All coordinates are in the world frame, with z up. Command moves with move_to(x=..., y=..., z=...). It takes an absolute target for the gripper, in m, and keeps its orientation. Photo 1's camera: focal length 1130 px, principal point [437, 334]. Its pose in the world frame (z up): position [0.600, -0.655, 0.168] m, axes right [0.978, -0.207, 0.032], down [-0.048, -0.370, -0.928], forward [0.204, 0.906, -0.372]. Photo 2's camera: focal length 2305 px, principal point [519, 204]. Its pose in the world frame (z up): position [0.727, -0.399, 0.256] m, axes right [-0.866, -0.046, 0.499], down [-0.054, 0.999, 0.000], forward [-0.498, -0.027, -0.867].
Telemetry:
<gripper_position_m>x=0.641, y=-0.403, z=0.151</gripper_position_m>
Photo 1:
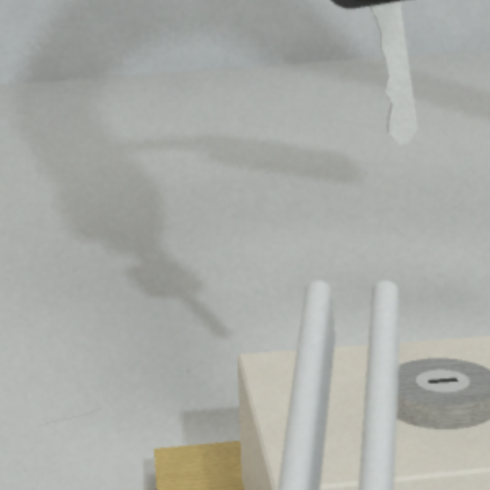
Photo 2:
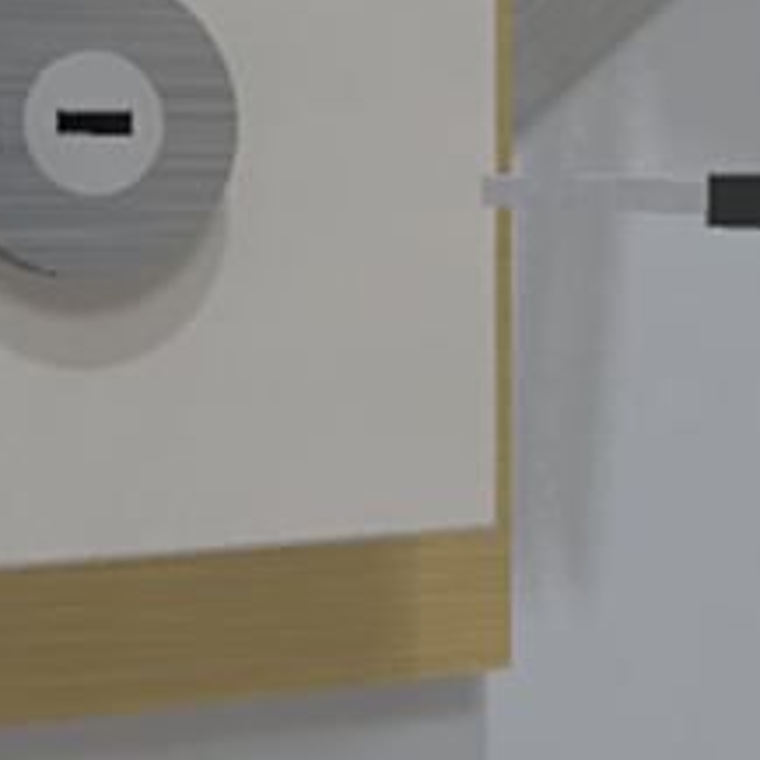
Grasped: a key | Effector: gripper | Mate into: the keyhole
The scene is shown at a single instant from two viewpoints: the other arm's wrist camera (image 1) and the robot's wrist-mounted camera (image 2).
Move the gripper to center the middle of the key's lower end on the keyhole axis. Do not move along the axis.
move_to(x=0.651, y=-0.409, z=0.151)
